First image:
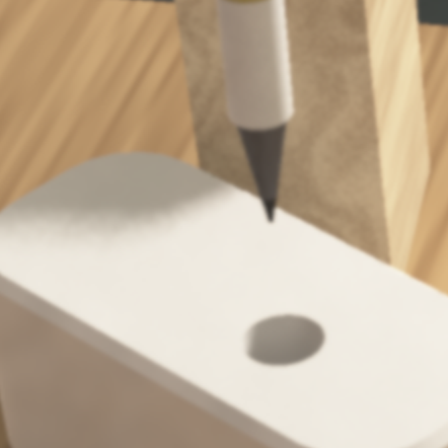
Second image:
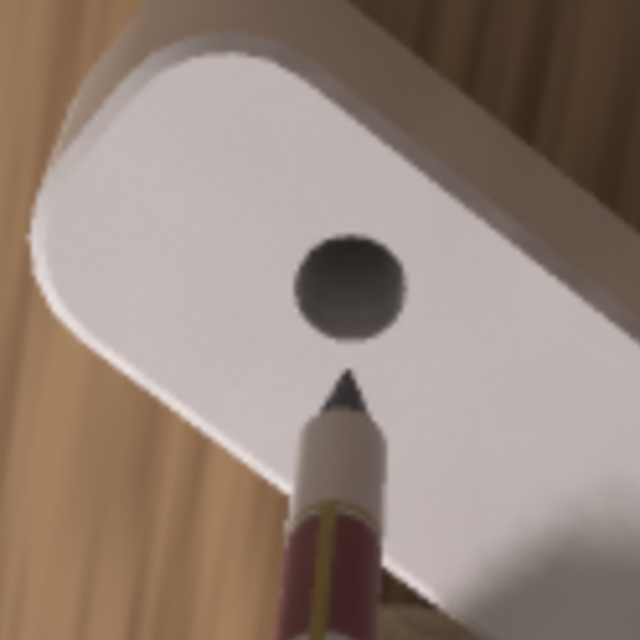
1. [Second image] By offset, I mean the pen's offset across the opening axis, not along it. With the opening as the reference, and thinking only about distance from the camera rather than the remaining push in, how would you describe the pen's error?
Further from the camera than the target
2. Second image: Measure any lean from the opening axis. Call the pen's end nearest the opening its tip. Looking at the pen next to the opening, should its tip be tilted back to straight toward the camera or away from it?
Its tip should be tilted back away from the camera.
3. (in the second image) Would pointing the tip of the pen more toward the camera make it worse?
Yes
